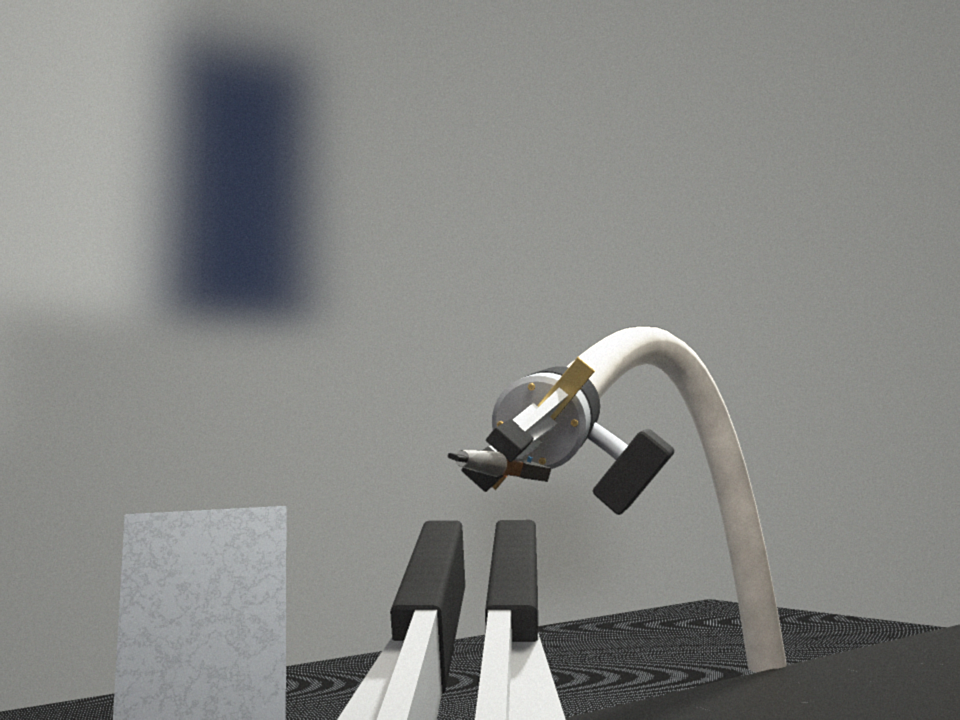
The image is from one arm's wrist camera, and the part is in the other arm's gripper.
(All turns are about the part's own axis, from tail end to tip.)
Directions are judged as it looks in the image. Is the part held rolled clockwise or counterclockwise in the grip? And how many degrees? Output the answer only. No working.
counterclockwise, 26°
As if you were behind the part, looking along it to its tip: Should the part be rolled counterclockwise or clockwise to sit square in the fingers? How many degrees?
counterclockwise, 26°
